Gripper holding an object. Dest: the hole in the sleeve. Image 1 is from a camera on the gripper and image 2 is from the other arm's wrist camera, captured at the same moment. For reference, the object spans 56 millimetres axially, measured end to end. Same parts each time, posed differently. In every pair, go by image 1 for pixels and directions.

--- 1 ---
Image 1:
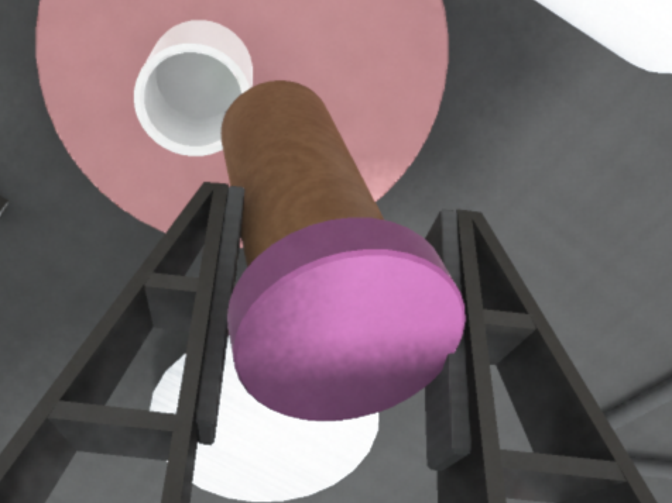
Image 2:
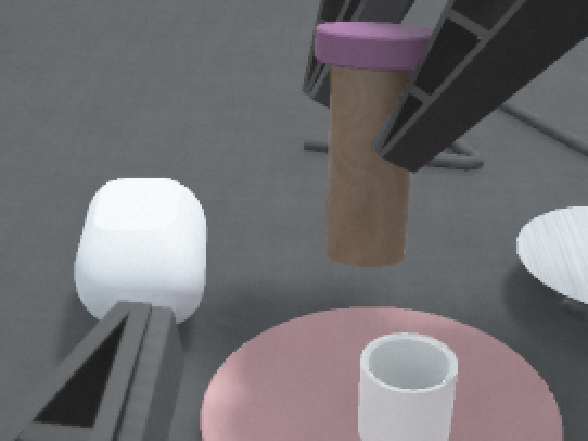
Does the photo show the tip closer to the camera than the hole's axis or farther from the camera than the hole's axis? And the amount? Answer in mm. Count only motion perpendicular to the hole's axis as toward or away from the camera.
Closer, 5 mm

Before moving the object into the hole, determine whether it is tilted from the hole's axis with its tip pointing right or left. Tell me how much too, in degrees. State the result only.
Left, 9 deg

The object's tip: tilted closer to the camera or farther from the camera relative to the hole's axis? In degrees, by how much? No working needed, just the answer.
Closer, 6 deg
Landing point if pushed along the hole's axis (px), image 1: (273, 90)

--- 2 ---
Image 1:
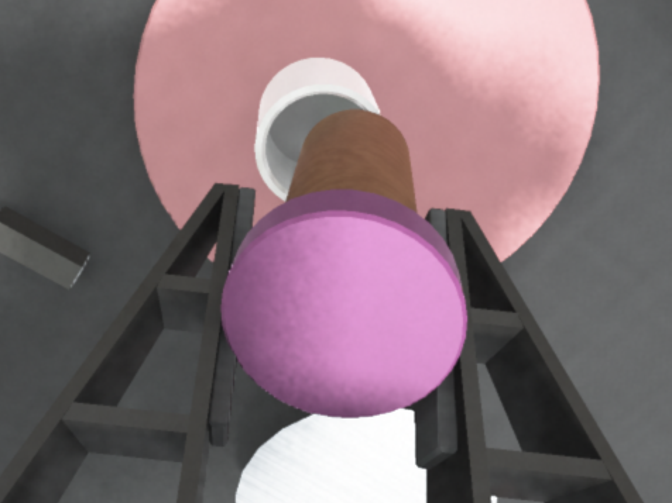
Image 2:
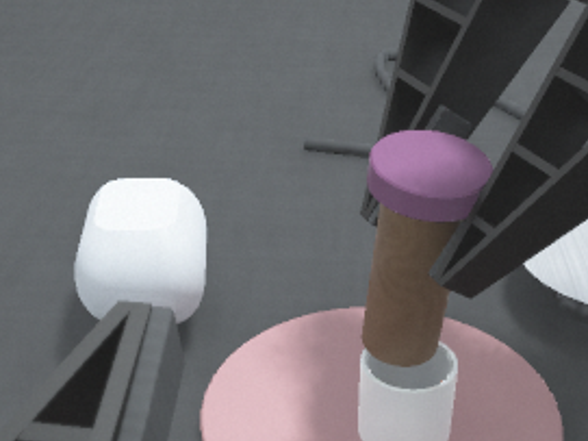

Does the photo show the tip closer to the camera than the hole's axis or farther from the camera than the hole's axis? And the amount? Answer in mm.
Farther, 3 mm

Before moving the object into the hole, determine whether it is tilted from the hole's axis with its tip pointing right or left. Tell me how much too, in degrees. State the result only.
Right, 7 deg

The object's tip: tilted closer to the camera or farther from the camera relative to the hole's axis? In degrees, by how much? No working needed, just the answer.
Farther, 2 deg
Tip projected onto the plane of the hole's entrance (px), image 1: (352, 157)
